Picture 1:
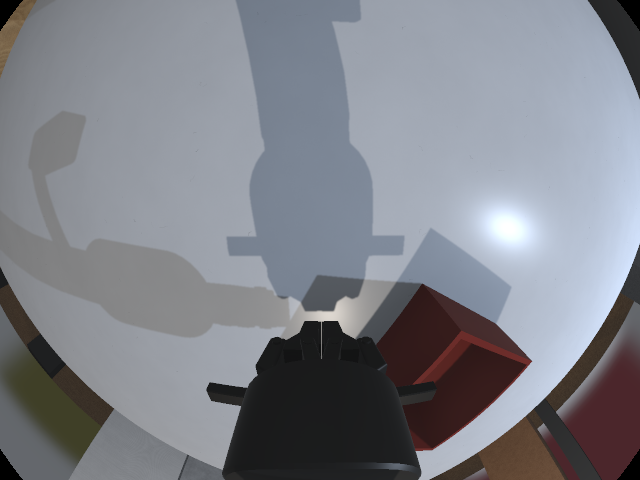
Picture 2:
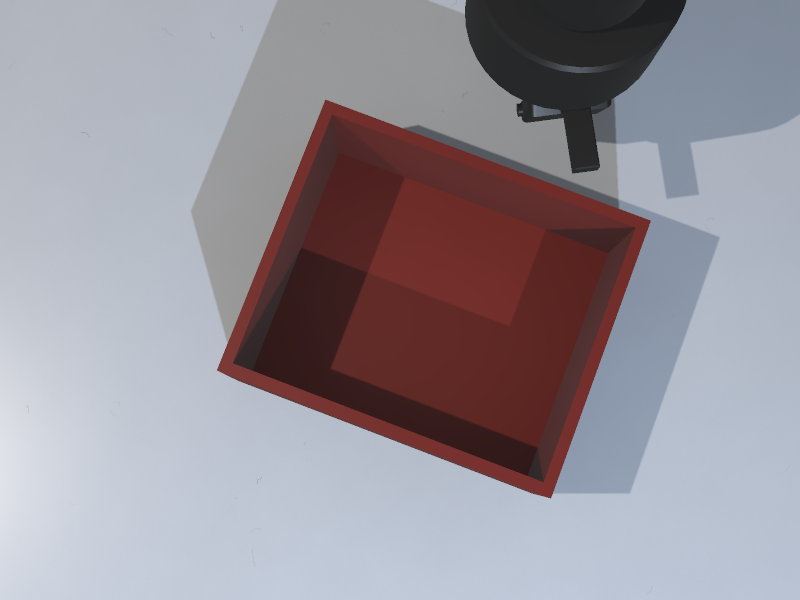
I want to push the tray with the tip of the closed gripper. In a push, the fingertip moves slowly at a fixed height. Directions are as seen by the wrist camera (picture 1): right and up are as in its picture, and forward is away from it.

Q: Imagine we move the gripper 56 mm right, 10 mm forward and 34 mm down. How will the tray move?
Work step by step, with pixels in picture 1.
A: The push goes from (321, 337) to (403, 371).
In picture 1, it goes mostly right.
The center of mass is at (429, 378).
The push's line passes through the center of mass.
Pushing right, through the center of mass, slides it with almost no turn.
Answer: It slides along with almost no turn.

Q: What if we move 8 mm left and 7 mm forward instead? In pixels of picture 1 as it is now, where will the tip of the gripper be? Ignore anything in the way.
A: (307, 332)

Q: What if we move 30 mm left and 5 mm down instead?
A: (271, 343)
